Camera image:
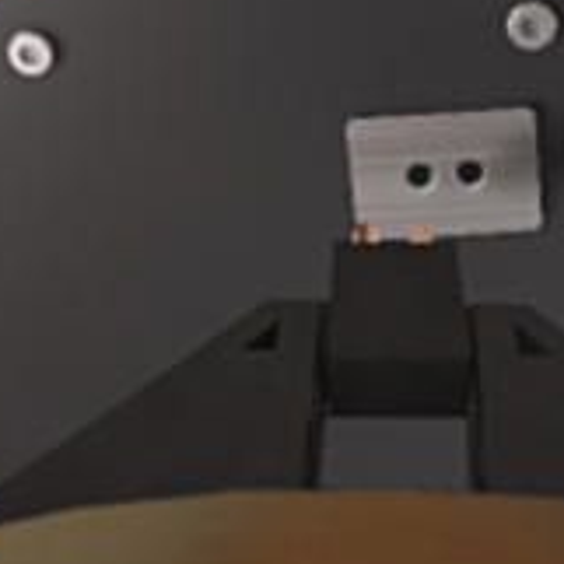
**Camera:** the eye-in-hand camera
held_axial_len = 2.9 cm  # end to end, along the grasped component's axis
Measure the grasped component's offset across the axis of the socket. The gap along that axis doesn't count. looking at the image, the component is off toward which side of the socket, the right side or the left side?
the left side
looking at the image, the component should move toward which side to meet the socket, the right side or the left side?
the right side
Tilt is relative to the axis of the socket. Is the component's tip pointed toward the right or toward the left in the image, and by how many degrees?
Toward the left, 3.8°
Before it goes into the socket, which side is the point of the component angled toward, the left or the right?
It's angled toward the left.
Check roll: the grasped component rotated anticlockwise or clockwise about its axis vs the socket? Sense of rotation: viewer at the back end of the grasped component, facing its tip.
clockwise
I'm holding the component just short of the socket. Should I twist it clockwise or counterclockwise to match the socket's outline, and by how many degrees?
Counterclockwise, 6.1 degrees.
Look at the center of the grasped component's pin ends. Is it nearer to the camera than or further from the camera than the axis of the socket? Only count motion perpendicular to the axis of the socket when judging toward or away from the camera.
further
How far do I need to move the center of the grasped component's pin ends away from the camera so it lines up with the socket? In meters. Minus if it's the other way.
-0.0021
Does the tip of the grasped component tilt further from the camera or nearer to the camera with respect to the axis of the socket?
further
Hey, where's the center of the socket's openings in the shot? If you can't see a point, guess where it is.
(444, 175)
